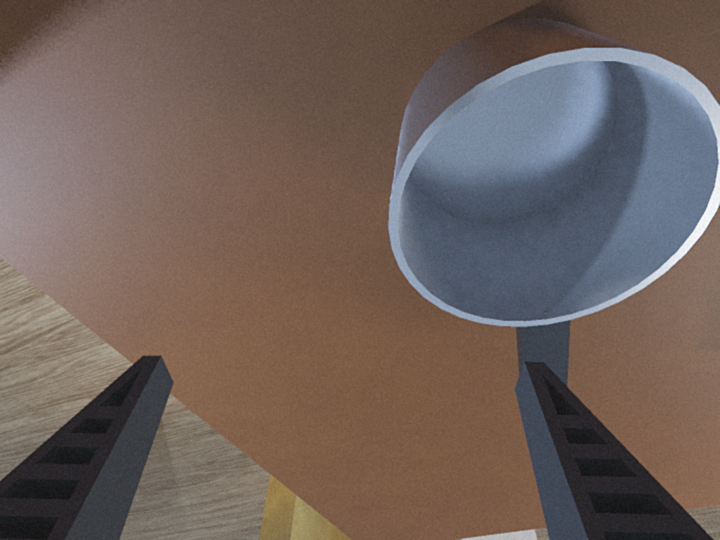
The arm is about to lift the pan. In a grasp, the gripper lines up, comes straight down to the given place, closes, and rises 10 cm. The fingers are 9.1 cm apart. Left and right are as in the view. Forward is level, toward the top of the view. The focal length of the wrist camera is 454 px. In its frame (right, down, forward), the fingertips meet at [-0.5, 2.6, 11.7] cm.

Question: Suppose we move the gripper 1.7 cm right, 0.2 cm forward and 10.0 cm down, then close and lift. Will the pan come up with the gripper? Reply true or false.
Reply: true
